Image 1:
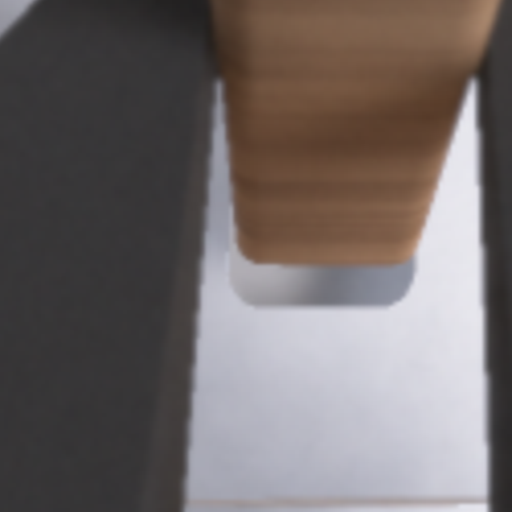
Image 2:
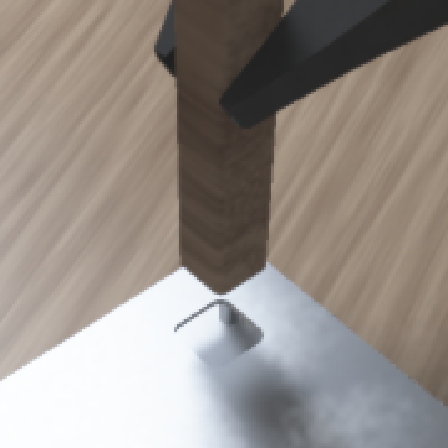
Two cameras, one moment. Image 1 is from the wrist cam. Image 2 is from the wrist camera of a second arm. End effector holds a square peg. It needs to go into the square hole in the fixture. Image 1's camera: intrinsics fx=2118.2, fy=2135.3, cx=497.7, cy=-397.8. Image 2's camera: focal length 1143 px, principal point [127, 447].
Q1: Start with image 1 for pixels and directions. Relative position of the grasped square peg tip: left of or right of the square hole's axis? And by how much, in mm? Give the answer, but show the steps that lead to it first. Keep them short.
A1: Lower end at [329, 170], square hole at [323, 211]
Gap along the axis ≈ 20.2 mm
Pushed straight in, it lands at [328, 223]
Its miss has a component of 5.9 px right
Scale that way ≈ 12.28 px/mm
Offset = 5.9 / 12.28 = 0.5 mm
Final answer: 0.5 mm right
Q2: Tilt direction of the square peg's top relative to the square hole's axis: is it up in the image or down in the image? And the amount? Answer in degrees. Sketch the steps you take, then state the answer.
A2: Lower end at [329, 170]
30 mm back along its center line: [340, 66]
If it were straight, that would be at [331, 66]
The difference has a component of 0.3 px down in the image
At about 16.55 px/mm, that's 0.3 / 16.55 = 0.0 mm
Its top leans asin(0.0 / 30) = 0° that way
Final answer: 0°
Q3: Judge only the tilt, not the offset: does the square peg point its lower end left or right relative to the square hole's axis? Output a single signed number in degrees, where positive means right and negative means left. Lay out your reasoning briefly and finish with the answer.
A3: Lower end at [329, 170]
30 mm back along its center line: [340, 66]
If it were straight, that would be at [331, 66]
The difference has a component of 8.4 px right
At about 16.59 px/mm, that's 8.4 / 16.59 = 0.5 mm
Its top leans asin(0.5 / 30) = 1° that way, so its lower end points left
Final answer: -1
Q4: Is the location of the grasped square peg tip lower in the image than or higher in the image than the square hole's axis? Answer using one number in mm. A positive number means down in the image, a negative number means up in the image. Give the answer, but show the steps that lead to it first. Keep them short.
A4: Lower end at [329, 170], square hole at [323, 211]
Gap along the axis ≈ 20.2 mm
Pushed straight in, it lands at [328, 223]
Its miss has a component of 12.1 px down in the image
Scale that way ≈ 12.64 px/mm
Offset = 12.1 / 12.64 = 1.0 mm
Final answer: 1.0
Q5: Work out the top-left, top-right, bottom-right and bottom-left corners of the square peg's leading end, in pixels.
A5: [242, 78], [421, 81], [420, 266], [234, 265]
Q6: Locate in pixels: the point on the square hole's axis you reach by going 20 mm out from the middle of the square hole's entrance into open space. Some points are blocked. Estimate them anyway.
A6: [323, 157]
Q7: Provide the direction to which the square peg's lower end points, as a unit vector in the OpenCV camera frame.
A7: [-0.09, 0.45, 0.89]
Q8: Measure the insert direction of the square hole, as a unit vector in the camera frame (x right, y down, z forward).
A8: [-0.08, 0.45, 0.89]
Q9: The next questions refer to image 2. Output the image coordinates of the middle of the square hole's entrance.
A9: [218, 332]
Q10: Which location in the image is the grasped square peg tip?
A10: [223, 263]
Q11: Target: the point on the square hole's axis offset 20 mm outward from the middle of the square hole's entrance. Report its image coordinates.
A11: [221, 267]
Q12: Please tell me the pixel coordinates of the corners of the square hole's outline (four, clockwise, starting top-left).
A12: [168, 330], [221, 295], [269, 335], [215, 372]
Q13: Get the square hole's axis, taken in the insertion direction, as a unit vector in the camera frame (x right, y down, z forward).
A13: [0.04, 0.56, 0.83]
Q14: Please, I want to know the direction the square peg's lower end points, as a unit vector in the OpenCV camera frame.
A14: [0.05, 0.57, 0.82]
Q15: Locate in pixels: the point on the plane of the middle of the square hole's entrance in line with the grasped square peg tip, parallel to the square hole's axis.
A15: [220, 329]
